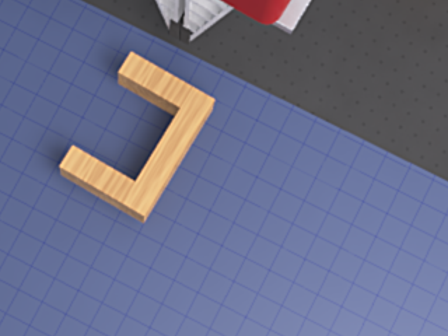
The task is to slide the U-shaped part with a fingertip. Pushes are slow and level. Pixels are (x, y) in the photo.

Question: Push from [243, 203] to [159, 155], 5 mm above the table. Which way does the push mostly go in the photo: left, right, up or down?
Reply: left

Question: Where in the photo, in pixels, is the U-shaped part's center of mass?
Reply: [147, 143]

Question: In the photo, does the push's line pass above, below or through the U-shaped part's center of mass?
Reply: Through it

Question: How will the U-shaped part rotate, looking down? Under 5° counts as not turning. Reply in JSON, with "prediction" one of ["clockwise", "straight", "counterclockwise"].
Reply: {"prediction": "straight"}
